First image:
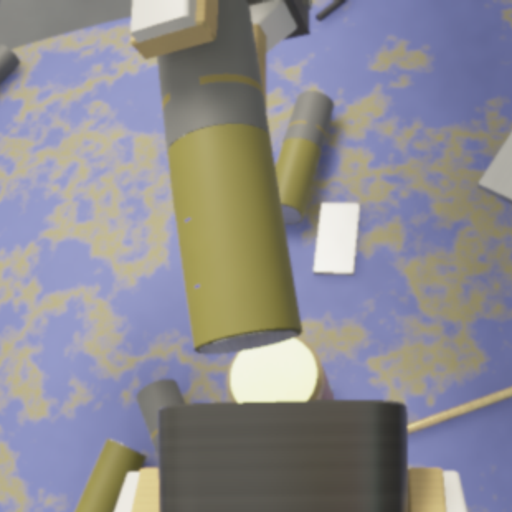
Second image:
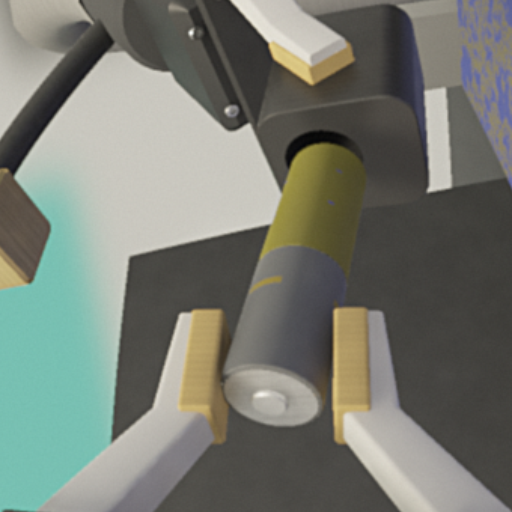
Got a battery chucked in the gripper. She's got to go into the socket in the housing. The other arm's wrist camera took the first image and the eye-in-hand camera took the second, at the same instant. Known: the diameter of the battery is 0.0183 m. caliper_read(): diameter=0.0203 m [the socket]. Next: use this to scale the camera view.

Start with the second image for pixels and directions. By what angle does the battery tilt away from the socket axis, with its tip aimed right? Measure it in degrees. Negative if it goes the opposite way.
6

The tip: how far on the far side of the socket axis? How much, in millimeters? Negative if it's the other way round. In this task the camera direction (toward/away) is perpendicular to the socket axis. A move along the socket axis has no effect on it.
-5.8

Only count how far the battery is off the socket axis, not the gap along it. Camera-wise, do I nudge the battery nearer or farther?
farther

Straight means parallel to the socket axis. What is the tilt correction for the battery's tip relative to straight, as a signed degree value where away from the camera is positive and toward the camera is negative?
-8°

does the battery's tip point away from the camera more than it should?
yes

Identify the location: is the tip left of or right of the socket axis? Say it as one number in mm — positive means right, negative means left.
1.6

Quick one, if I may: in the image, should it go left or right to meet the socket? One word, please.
left
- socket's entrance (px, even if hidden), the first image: (276, 409)
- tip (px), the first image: (248, 343)
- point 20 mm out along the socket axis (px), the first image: (276, 287)
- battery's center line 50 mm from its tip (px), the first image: (210, 80)
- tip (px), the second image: (328, 174)
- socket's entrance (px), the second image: (323, 159)
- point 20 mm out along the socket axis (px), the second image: (317, 216)
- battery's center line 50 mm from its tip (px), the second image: (287, 333)
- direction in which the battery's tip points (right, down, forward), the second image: [0.15, -0.74, 0.66]
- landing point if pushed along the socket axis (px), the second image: (331, 143)
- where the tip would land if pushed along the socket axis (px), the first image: (248, 412)

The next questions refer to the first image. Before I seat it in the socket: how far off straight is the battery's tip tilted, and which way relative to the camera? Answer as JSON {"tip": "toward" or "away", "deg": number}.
{"tip": "away", "deg": 2}

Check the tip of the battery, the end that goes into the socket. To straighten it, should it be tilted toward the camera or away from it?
Toward the camera

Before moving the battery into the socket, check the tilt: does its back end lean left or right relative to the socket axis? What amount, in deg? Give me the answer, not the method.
left, 9 degrees

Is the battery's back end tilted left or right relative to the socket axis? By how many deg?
left, 9 degrees
